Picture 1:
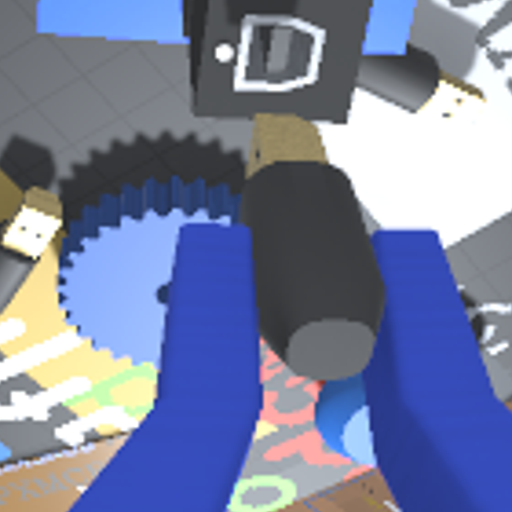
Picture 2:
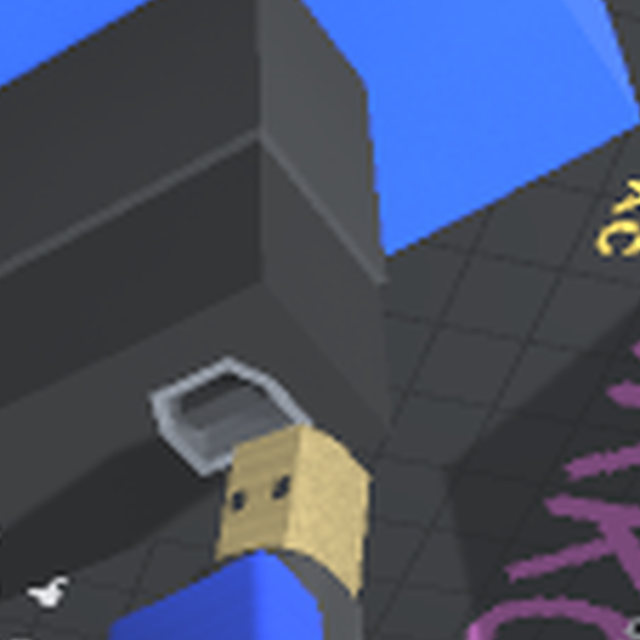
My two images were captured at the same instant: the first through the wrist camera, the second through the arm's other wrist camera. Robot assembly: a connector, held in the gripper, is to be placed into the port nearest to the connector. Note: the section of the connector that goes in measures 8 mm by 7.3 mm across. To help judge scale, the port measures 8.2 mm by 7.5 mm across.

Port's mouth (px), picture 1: (279, 54)
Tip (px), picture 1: (282, 144)
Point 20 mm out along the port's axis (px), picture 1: (299, 161)
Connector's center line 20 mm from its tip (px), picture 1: (305, 244)
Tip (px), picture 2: (296, 461)
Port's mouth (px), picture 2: (224, 414)
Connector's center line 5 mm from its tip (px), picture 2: (288, 516)
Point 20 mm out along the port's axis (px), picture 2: (219, 616)
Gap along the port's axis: 9 mm
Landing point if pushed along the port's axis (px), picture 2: (293, 377)
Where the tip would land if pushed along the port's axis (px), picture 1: (275, 99)
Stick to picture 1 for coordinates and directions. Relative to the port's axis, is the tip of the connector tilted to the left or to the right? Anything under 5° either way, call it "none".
none
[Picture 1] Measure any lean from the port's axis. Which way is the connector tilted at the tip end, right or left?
Left
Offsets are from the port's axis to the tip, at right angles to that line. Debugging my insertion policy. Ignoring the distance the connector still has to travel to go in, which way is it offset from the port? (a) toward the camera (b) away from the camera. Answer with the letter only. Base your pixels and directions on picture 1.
b
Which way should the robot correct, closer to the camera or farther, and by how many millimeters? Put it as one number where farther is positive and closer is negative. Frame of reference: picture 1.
-6 mm
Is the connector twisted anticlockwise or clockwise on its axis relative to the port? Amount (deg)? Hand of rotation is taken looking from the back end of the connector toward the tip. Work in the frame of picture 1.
0°
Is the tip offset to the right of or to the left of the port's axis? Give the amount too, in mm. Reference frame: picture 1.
1 mm left
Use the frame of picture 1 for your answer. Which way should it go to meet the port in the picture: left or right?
Right
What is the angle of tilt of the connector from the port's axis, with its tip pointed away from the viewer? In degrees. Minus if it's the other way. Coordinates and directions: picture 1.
8
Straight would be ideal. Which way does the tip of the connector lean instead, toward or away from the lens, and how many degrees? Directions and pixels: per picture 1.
Away from the lens, 8°
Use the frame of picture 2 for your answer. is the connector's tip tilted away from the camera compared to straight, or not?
no
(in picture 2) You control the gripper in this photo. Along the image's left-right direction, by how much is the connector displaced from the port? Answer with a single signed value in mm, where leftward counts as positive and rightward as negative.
-5 mm
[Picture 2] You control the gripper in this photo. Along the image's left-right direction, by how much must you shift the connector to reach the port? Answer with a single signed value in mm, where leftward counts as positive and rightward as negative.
+5 mm
